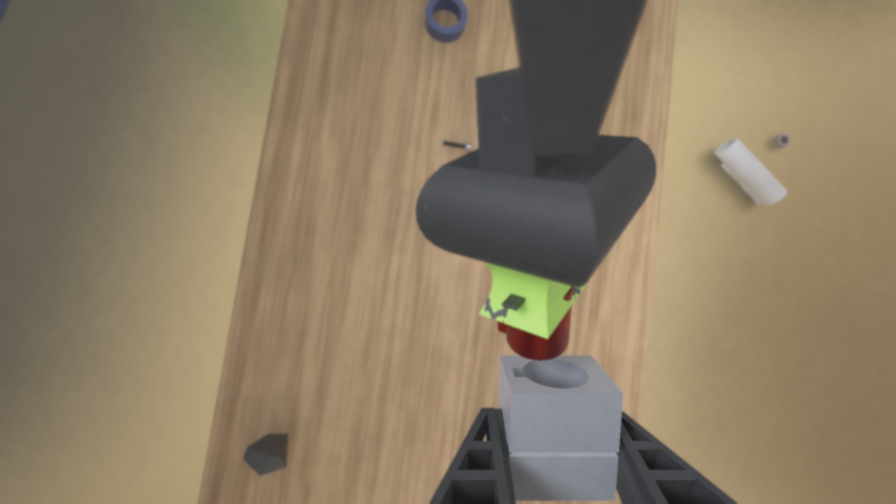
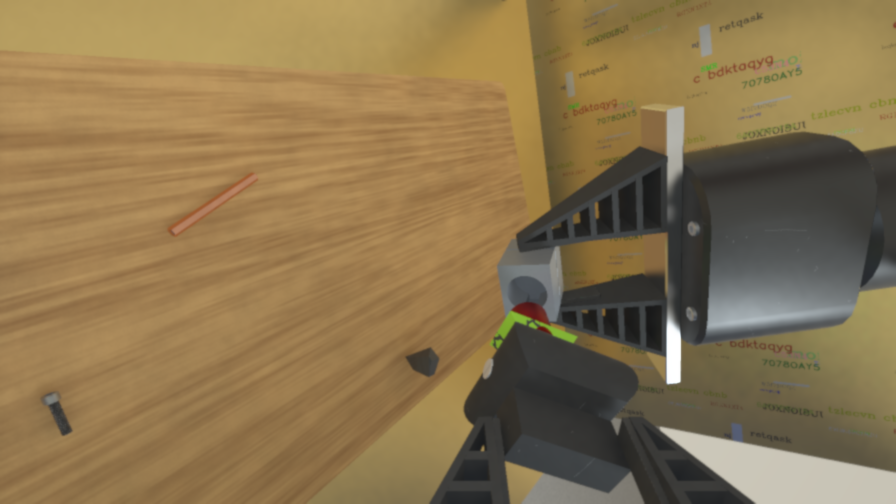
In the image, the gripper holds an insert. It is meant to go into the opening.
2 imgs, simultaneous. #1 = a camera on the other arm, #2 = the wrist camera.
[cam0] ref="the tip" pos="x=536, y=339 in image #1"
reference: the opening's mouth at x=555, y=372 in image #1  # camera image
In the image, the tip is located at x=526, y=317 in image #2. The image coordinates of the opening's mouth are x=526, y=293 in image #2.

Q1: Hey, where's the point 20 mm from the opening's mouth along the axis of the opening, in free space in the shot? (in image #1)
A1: x=558, y=292

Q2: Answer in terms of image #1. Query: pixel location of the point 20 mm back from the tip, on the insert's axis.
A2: x=539, y=267

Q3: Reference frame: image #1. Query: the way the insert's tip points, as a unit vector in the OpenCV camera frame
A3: [0.07, 0.88, 0.48]

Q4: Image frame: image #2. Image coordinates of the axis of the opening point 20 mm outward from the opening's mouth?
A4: x=515, y=323

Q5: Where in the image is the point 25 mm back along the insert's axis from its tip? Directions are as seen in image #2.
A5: x=539, y=365

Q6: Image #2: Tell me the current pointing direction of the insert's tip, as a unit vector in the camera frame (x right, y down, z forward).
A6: [0.01, -0.45, 0.89]

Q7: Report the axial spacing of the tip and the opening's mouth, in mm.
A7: 8.7 mm

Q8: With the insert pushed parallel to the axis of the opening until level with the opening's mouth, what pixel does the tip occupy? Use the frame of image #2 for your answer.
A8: x=530, y=305

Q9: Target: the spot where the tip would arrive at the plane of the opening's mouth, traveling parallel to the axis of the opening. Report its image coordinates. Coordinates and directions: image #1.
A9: x=535, y=374

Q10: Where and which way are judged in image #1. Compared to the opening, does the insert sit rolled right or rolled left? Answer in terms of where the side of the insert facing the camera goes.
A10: left

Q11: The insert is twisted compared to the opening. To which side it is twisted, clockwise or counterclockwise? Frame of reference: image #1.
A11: Clockwise

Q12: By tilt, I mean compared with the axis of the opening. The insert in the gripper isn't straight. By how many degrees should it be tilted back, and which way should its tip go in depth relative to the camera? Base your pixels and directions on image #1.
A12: 20°, tip toward the camera

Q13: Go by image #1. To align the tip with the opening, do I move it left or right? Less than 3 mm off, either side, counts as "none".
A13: right

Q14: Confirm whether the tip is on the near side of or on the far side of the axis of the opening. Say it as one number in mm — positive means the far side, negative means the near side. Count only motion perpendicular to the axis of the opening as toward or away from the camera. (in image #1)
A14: -2.2

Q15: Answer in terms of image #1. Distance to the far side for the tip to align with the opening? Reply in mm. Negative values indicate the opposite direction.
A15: 2.2
